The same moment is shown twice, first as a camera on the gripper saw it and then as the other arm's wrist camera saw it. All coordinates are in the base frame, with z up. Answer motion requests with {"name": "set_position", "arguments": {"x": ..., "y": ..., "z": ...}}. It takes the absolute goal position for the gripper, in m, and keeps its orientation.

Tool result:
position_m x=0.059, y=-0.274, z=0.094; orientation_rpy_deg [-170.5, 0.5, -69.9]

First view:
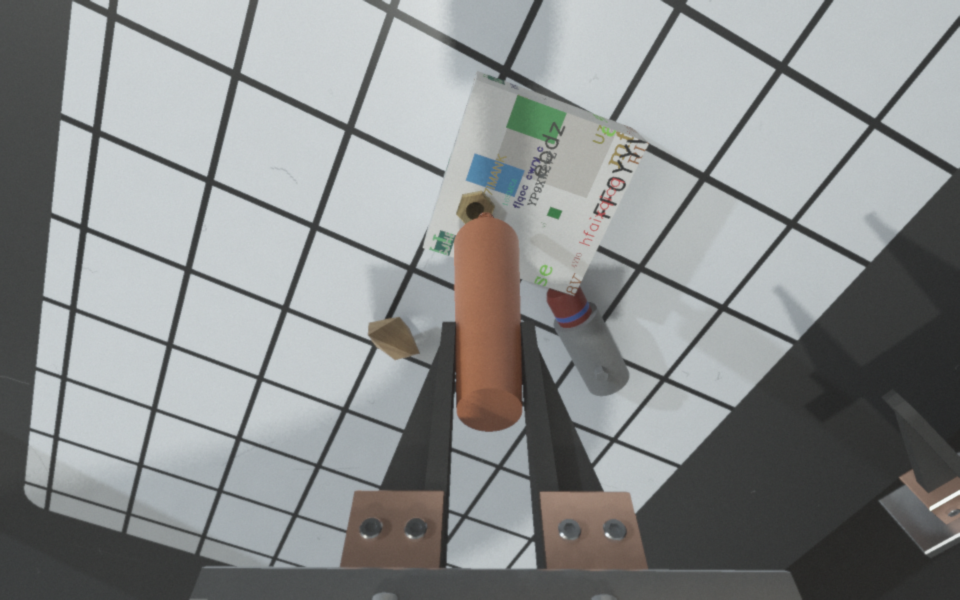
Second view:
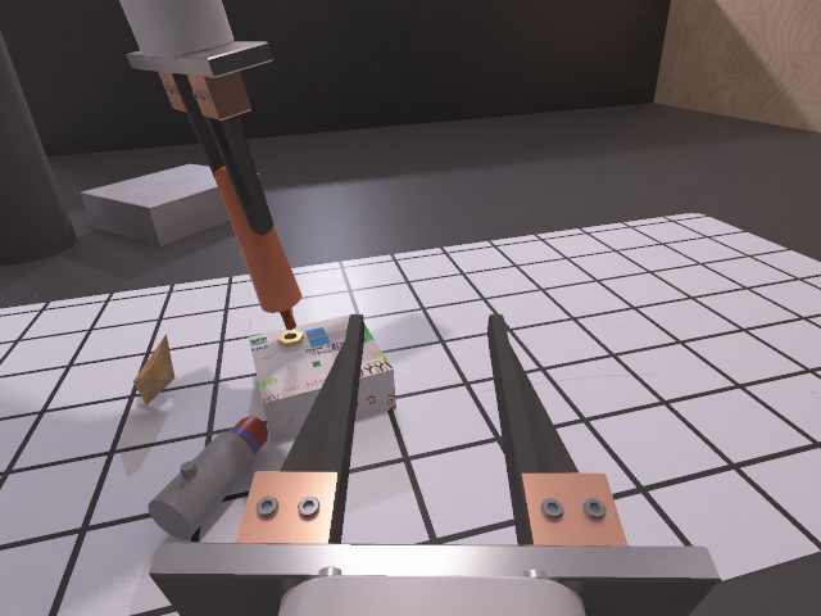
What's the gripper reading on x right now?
0.059
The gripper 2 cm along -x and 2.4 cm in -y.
{"name": "set_position", "arguments": {"x": 0.039, "y": -0.298, "z": 0.094}}
